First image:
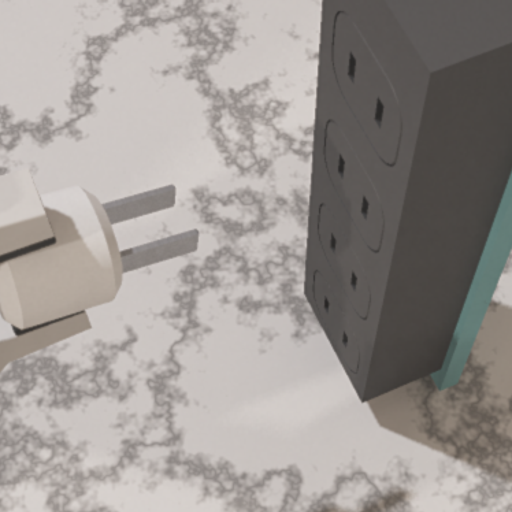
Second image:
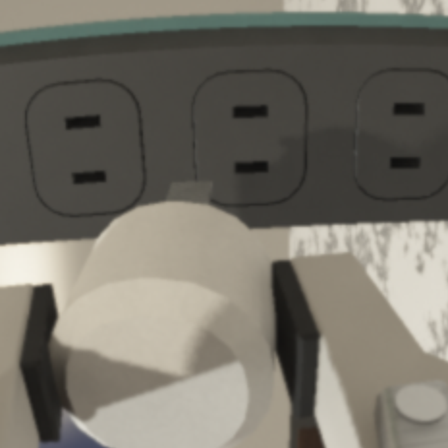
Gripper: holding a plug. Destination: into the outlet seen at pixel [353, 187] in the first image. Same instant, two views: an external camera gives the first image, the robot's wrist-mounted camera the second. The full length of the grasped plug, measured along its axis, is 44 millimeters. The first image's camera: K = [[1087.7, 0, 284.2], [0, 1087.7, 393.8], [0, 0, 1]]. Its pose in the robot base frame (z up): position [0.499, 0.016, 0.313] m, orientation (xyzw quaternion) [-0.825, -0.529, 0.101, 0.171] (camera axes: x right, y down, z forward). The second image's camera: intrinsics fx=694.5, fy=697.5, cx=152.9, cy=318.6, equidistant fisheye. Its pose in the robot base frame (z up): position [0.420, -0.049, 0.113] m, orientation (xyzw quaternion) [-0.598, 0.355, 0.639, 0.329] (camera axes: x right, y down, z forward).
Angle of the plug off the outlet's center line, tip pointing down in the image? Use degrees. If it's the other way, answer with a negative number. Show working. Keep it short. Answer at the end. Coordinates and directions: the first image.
Tip at (186, 216)
30 mm back along its center line: (54, 255)
If it were straight, that would be at (56, 266)
The difference has a component of 10.4 px up in the image
At about 4.79 px/mm, that's 10.4 / 4.79 = 2.2 mm
Its rear end leans asin(2.2 / 30) = 4° that way, so its tip points down in the image
So: 4

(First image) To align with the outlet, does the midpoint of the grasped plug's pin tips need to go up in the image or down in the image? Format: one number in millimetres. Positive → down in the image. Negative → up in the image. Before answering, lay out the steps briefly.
Tip at (186, 216), outlet at (353, 187)
Gap along the axis ≈ 42.0 mm
Pushed straight in, it lands at (358, 151)
Its miss has a component of 31.7 px up in the image
Scale that way ≈ 4.37 px/mm
Offset = 31.7 / 4.37 = 7.3 mm
So: 7.3

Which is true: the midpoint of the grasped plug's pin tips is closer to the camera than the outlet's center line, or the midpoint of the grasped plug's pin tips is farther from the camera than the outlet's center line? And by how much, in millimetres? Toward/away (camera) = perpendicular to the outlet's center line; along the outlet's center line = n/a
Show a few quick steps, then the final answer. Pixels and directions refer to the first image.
The first image: tip at (186, 216), outlet at (353, 187)
The second image: tip at (195, 222), outlet at (250, 139)
Let g be the gap along the axis, d the offset away from the first image's camera, and s the offset downward in the first image
s ≈ -7.2 mm
In the first image it looks 36.3 mm out along the axis: 0.95 g + 0.3 d = 36.3
In the second image it looks 8.4 mm out along the axis: 0.33 g + 0.75 d - 0.58 s = 8.4
Solving: g = 42.3 mm, d = -13.0 mm
So: 13.0 mm closer

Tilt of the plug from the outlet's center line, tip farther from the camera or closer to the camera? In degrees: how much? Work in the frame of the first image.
8° farther

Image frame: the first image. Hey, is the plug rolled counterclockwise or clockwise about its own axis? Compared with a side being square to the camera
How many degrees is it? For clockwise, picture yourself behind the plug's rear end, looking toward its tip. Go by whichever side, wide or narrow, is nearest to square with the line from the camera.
34° counterclockwise
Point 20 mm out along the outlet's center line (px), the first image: (276, 216)
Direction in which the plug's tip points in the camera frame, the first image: [0.89, -0.32, 0.31]
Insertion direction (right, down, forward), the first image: [0.91, -0.38, 0.18]
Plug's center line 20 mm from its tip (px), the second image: (181, 283)
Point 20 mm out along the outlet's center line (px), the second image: (264, 171)
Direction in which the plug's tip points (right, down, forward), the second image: [0.15, -0.53, 0.83]
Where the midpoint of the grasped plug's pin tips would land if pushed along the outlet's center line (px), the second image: (183, 142)
